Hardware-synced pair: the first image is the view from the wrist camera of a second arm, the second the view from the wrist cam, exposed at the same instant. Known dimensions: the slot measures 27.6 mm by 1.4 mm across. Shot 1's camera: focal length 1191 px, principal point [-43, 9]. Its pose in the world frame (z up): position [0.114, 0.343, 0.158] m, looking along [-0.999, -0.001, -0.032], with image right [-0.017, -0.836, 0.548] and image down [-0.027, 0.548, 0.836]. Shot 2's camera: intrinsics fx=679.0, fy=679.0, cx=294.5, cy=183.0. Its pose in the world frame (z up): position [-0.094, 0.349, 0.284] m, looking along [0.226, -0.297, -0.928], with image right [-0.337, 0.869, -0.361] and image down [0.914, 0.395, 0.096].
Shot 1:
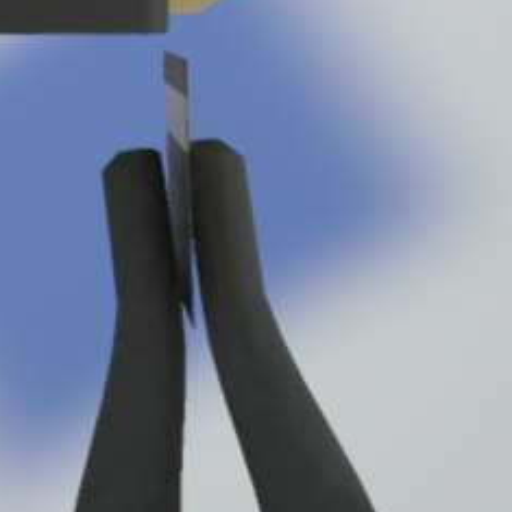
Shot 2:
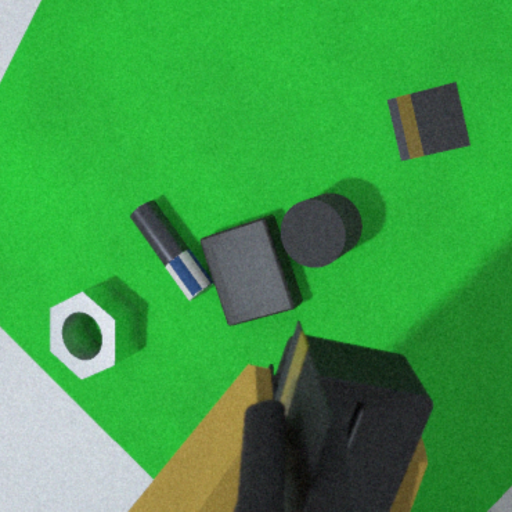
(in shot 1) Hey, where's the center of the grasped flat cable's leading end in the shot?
[173, 54]
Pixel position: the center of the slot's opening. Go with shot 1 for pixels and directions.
[24, 34]
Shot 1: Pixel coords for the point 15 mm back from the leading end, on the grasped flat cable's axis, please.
[177, 179]
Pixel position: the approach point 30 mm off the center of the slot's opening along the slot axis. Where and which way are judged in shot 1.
[23, 313]
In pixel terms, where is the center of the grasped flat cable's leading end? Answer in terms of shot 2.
[279, 385]
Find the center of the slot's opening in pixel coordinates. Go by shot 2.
[338, 461]
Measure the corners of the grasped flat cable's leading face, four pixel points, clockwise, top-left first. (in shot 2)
[296, 323], [298, 324], [263, 444], [261, 444]
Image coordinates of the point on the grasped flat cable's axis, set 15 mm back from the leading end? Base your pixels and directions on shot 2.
[291, 435]
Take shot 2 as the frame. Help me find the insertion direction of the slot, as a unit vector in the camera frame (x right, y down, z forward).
[-0.18, -0.30, 0.94]
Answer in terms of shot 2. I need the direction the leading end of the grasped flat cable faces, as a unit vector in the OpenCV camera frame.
[-0.15, -0.26, 0.95]
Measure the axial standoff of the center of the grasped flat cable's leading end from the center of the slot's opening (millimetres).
2
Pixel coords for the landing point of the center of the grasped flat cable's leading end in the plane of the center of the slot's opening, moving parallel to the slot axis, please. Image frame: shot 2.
[277, 378]
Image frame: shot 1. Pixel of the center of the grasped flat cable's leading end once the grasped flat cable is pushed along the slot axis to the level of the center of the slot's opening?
[173, 35]
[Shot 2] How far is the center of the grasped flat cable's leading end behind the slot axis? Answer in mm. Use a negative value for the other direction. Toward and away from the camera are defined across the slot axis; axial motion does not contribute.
-23
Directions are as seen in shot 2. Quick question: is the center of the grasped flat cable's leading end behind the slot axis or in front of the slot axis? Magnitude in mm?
23 mm in front
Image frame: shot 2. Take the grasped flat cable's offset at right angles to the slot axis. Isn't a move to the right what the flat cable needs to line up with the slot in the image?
Yes
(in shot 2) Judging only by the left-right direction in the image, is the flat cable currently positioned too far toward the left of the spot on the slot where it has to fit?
Yes
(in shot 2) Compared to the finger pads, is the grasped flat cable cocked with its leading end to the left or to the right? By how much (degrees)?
9° left
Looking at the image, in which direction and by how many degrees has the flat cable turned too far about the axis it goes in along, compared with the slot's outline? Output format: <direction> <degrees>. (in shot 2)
counterclockwise 2
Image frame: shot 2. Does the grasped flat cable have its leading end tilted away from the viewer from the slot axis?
Yes
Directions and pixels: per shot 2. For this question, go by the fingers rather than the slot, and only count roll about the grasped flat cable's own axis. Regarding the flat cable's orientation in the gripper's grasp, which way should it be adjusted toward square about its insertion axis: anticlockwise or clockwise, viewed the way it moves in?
Anticlockwise
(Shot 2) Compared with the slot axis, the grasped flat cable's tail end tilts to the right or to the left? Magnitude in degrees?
1° left
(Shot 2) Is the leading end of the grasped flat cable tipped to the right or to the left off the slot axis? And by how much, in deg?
1° right
